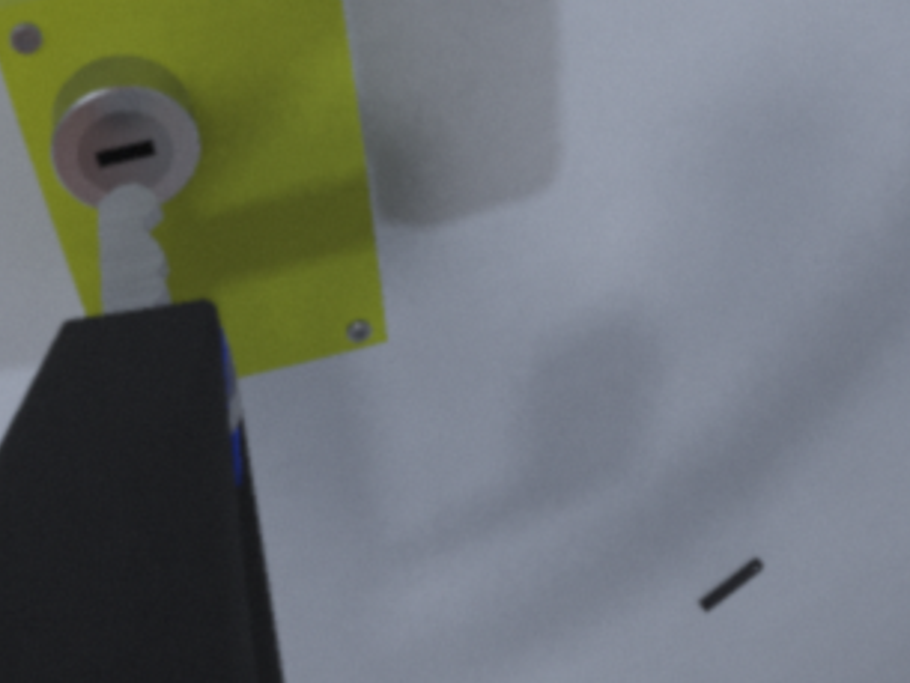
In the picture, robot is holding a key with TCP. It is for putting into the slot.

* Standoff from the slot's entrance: 10.5 mm
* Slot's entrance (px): (125, 153)
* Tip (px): (129, 192)
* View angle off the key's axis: 34°
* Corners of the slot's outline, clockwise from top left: (94, 152), (152, 138), (156, 155), (99, 168)
